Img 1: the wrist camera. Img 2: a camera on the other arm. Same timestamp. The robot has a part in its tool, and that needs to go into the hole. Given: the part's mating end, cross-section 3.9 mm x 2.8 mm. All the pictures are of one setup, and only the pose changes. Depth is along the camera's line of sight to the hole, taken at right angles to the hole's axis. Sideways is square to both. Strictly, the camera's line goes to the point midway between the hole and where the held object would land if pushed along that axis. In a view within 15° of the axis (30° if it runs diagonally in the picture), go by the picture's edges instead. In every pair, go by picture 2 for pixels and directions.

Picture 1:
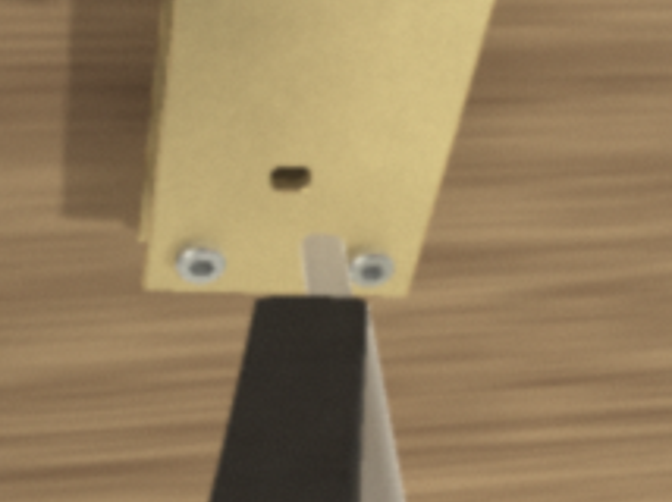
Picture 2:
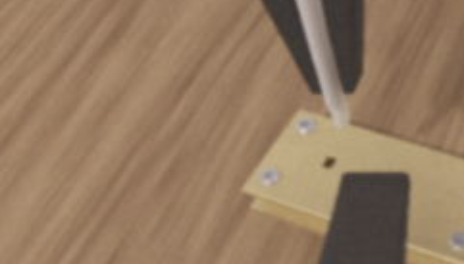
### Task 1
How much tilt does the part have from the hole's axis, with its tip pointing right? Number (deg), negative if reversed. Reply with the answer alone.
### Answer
-0.8

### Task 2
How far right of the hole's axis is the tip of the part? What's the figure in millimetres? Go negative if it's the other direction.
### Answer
6.0

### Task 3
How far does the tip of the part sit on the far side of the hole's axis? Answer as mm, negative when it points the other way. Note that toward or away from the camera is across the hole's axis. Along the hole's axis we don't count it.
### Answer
-4.7

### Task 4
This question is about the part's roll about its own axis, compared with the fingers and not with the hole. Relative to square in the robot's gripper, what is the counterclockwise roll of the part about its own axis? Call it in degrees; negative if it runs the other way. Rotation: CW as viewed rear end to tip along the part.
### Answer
-15.2

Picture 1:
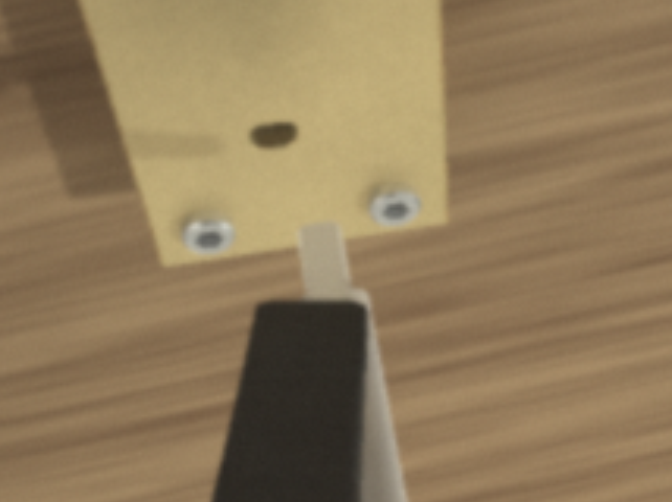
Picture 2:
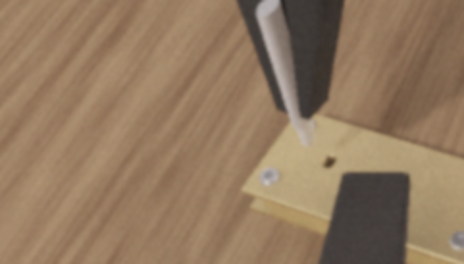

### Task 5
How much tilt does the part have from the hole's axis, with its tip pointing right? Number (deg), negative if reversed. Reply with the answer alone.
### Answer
-1.7

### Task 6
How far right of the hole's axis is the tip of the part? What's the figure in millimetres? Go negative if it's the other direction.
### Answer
-3.2

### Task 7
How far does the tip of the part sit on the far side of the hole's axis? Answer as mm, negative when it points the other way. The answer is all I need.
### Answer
-0.6

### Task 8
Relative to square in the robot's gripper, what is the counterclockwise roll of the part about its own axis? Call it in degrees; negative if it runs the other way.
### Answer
0.0

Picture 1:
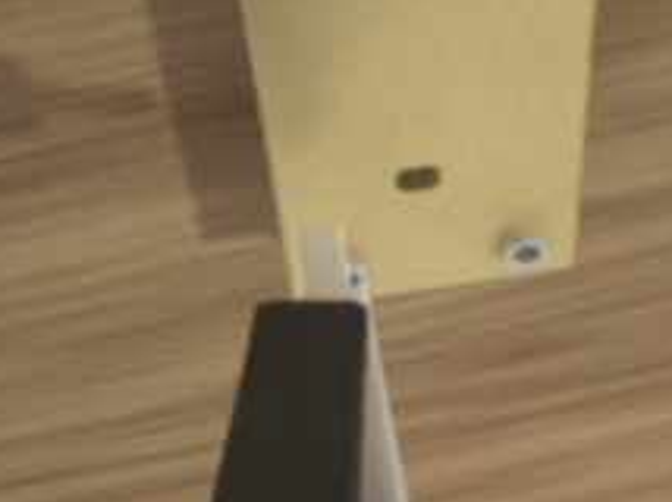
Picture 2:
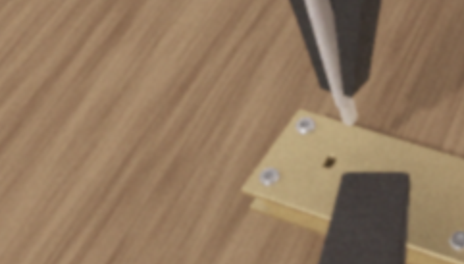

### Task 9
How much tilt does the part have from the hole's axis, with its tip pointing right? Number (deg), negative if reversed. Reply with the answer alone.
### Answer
0.0

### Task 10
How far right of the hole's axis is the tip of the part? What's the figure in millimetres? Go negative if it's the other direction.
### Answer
8.3

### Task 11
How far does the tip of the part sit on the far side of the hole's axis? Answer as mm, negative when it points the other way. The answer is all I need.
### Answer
5.9

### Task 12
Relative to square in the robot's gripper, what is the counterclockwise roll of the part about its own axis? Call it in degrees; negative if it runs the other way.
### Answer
0.0

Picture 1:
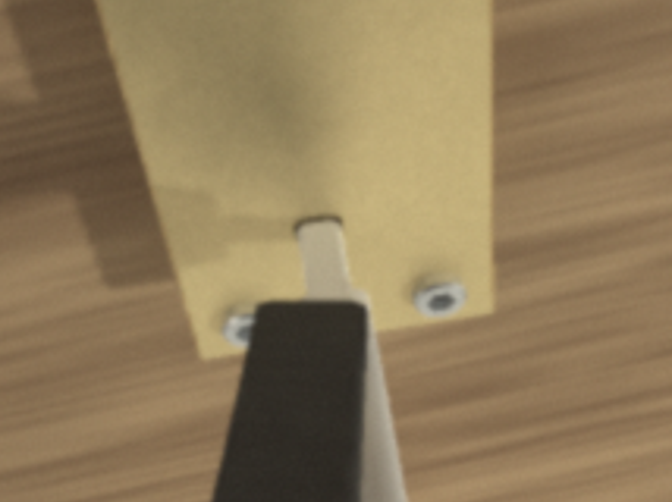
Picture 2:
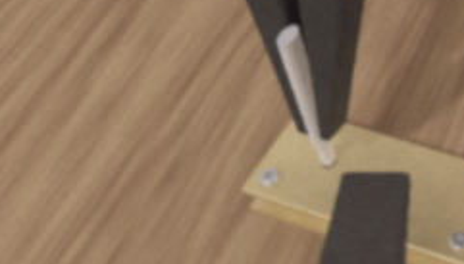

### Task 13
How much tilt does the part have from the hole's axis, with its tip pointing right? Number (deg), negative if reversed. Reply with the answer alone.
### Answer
0.0

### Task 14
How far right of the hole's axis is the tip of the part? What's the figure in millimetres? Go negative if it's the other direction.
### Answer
0.0

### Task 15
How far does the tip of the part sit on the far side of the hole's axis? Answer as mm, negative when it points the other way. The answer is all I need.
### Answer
0.0

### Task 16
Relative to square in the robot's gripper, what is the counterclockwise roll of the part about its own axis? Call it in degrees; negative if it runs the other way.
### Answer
0.0

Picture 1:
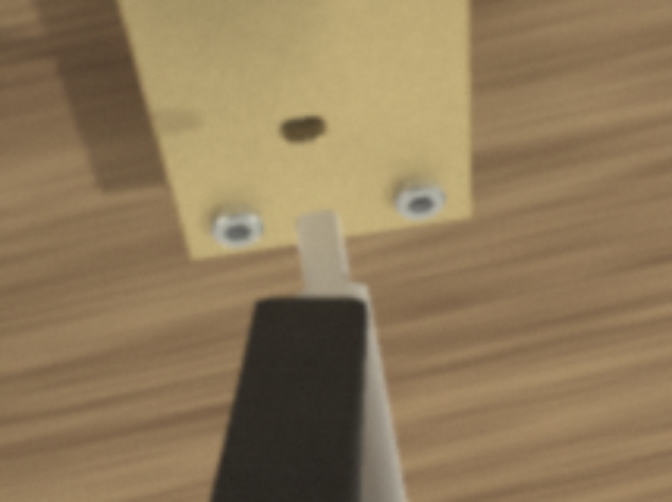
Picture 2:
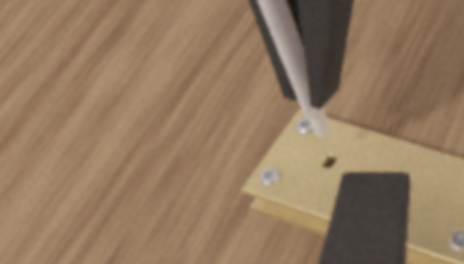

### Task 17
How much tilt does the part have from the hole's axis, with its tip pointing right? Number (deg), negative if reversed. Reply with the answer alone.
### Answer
2.4

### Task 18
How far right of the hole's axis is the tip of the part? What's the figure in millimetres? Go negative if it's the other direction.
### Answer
0.9

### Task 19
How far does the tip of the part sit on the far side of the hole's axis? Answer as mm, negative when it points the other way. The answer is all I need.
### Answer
-0.7

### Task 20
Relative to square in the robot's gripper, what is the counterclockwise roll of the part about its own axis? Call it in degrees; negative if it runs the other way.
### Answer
0.0

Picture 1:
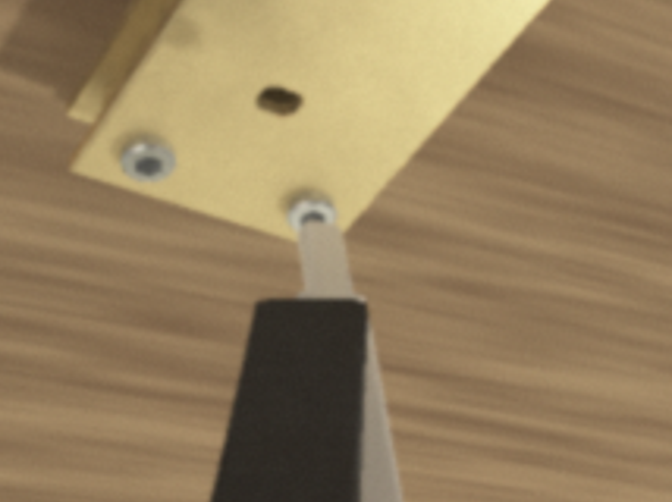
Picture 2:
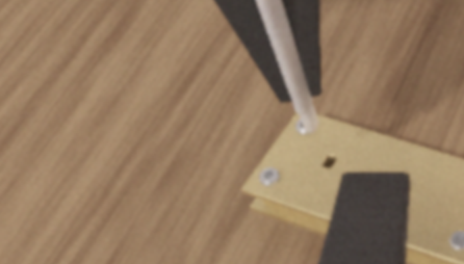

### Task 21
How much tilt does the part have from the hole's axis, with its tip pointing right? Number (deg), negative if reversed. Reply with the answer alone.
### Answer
0.1

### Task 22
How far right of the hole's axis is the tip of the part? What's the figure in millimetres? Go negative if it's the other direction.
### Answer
-1.3

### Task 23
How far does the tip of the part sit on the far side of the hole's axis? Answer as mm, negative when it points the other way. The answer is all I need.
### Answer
-1.5

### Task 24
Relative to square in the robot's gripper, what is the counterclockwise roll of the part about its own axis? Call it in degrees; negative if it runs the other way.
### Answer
-25.5
